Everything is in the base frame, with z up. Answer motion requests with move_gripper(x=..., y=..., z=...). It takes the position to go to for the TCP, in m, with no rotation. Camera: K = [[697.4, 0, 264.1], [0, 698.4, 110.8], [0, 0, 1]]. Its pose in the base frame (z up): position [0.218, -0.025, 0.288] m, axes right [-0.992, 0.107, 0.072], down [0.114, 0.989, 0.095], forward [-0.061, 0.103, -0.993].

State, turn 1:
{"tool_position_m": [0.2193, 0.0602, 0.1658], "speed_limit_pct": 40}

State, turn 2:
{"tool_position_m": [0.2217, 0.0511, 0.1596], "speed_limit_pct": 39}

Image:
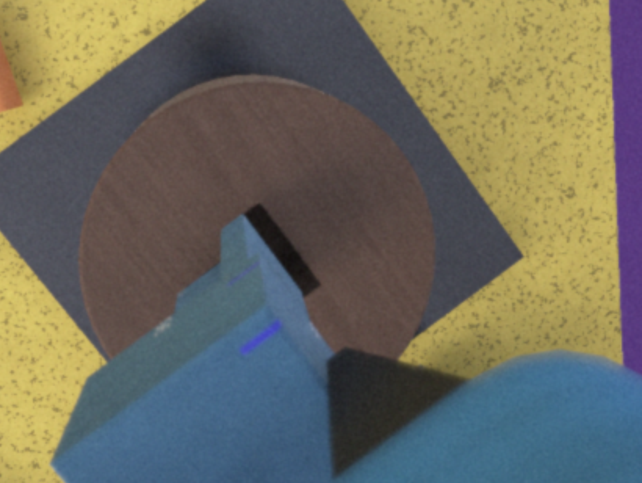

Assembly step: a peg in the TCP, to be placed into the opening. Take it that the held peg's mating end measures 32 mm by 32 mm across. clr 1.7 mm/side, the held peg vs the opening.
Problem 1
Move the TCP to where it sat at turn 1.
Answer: move_gripper(x=0.2193, y=0.0602, z=0.1658)
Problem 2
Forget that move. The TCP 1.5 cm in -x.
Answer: move_gripper(x=0.2067, y=0.0511, z=0.1596)
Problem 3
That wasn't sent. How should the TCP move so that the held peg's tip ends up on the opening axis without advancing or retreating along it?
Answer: move_gripper(x=0.2162, y=0.0522, z=0.1596)
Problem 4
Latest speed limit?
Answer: 39%
